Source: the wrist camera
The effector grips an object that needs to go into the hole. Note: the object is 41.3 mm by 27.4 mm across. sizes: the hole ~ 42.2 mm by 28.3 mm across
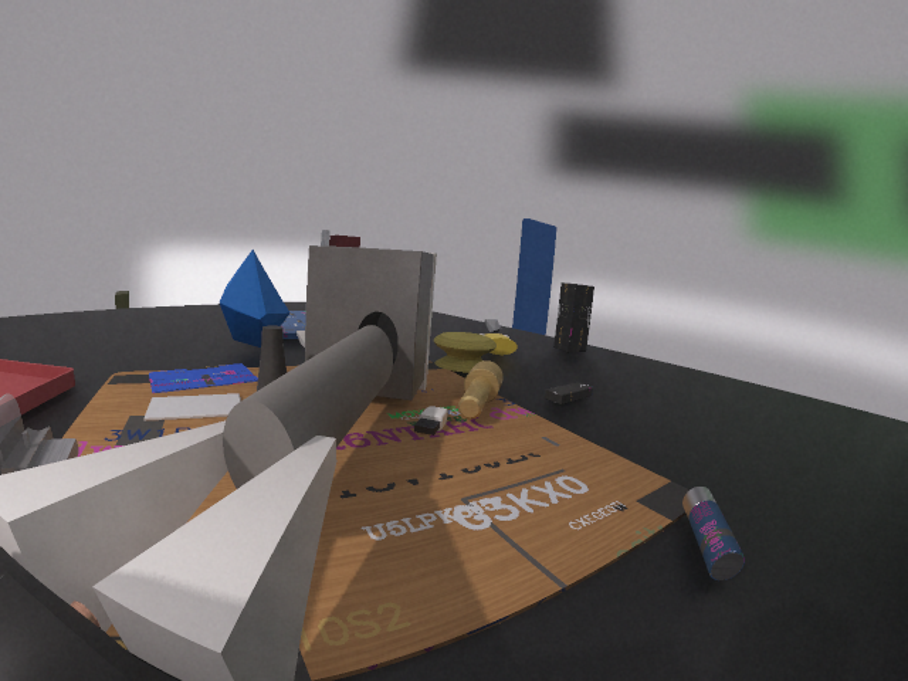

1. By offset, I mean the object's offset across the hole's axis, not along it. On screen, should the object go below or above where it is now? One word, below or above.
above
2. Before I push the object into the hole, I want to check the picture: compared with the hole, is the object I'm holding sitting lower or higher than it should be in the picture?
lower
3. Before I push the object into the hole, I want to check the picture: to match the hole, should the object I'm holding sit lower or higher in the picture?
higher
